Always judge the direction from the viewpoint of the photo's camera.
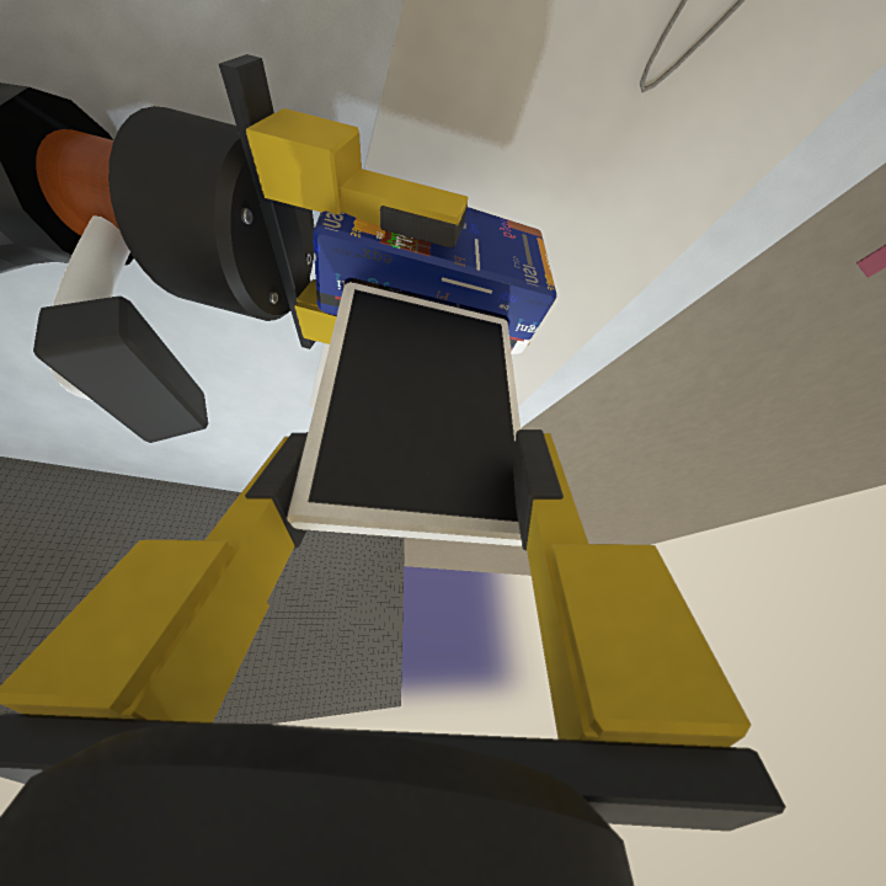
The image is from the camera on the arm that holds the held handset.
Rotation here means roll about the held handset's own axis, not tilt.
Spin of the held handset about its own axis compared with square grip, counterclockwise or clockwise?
clockwise
